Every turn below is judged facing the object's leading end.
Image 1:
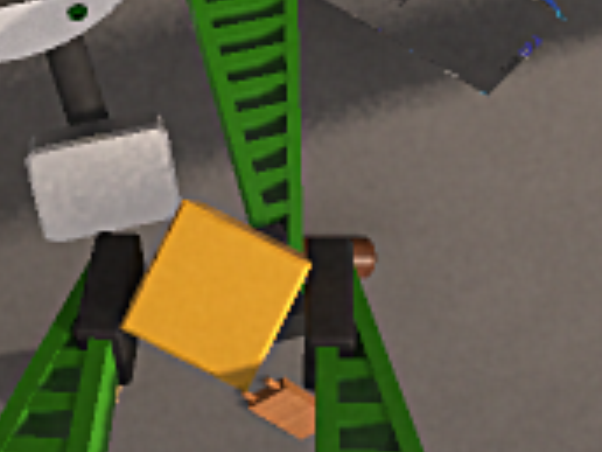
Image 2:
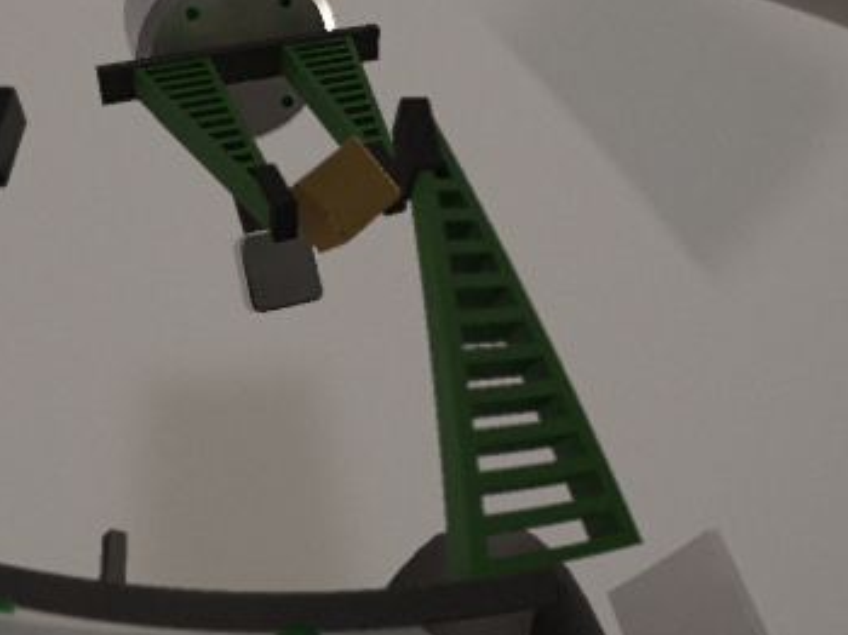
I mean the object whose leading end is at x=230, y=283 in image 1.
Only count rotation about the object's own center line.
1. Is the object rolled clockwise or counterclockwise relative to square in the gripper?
Counterclockwise
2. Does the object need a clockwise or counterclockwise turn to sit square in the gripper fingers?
Clockwise
